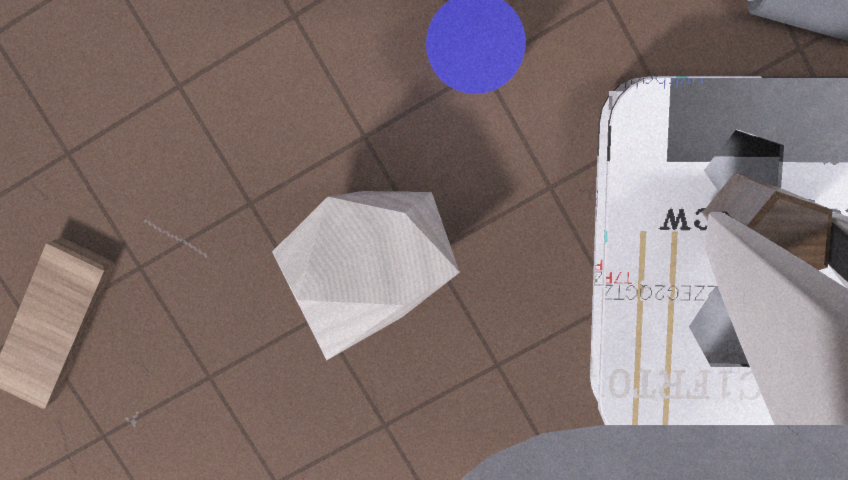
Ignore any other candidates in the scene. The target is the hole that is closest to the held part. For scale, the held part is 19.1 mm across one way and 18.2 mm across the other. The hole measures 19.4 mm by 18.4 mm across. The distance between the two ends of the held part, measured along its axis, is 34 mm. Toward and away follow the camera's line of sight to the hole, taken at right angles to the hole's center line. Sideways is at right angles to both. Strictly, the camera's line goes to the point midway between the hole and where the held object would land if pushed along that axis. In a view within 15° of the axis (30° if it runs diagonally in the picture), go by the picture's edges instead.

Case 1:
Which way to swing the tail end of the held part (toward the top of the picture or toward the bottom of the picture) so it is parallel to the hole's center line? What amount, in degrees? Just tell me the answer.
Up, 1°
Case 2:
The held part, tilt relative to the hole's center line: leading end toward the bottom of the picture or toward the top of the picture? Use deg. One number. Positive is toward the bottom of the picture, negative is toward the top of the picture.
-1
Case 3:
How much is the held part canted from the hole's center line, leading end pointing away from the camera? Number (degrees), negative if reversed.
2
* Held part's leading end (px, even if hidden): (743, 212)
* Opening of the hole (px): (747, 170)
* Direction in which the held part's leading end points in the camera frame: [0.08, -0.19, 0.98]
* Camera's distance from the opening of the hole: 22.6 cm
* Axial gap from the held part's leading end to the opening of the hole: 0.3 cm
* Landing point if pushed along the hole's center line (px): (740, 210)
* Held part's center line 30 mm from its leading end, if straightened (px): (789, 233)
